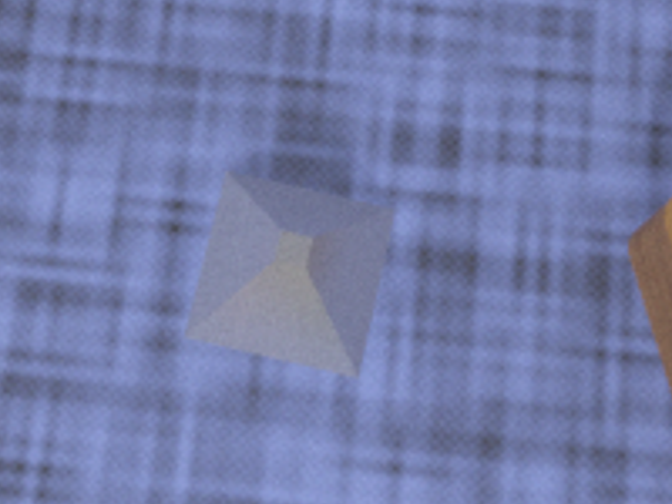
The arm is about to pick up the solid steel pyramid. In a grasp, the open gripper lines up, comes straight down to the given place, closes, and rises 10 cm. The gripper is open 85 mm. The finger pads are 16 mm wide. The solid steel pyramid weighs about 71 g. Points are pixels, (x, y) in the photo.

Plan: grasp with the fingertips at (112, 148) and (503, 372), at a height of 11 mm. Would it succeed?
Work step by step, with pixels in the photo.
Way in: clear.
The fingers overlap it by 8 mm from their tips.
They meet a corner or a slope.
That's too steep for friction to hold.
Answer: No.
